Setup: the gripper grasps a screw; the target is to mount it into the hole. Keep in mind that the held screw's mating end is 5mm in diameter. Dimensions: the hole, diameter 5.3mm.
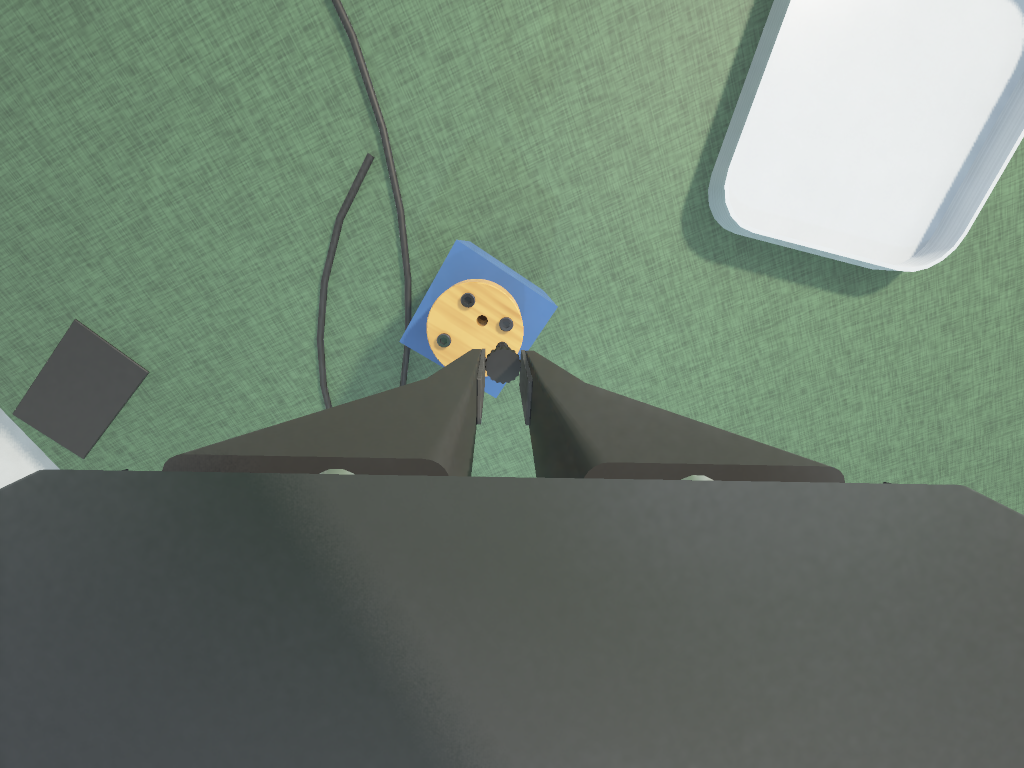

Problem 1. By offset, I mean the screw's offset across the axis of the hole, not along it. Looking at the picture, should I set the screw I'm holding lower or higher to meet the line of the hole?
higher

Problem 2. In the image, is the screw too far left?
No

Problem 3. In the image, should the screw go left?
Yes

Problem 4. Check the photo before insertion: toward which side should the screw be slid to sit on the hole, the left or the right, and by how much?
The left, 9.6 mm
